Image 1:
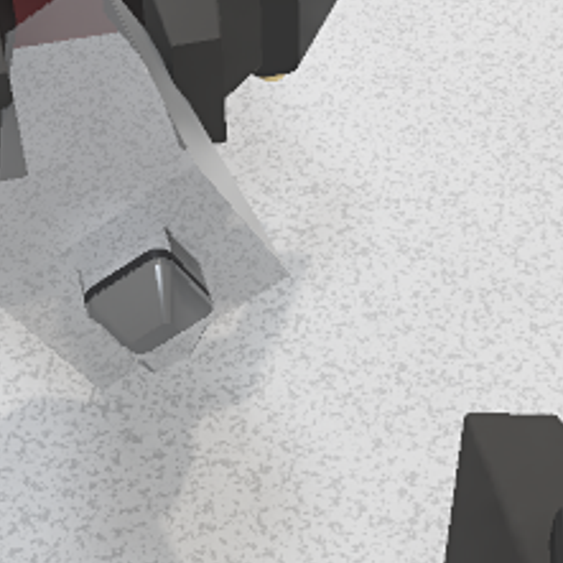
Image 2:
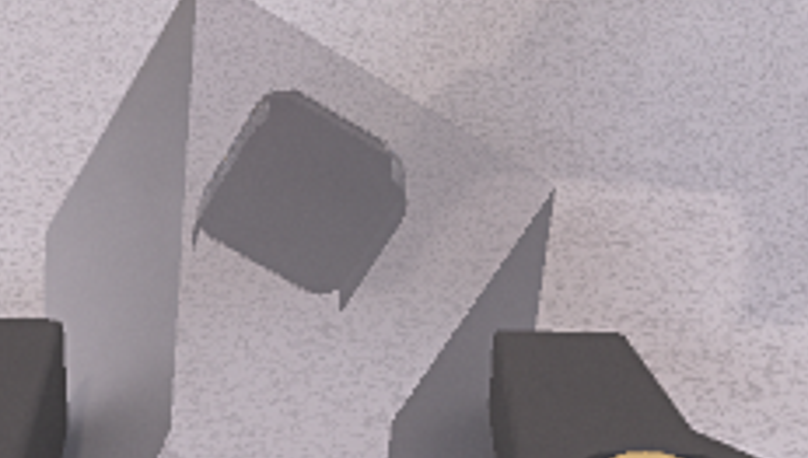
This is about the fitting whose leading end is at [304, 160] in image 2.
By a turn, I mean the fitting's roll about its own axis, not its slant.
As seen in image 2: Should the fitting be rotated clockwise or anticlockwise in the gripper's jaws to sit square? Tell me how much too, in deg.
anticlockwise, 30°
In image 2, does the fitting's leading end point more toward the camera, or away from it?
away
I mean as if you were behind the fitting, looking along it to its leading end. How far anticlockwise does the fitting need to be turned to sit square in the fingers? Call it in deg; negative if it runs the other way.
+30
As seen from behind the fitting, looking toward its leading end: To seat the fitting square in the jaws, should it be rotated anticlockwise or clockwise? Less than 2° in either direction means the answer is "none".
anticlockwise
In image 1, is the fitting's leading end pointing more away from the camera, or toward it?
toward
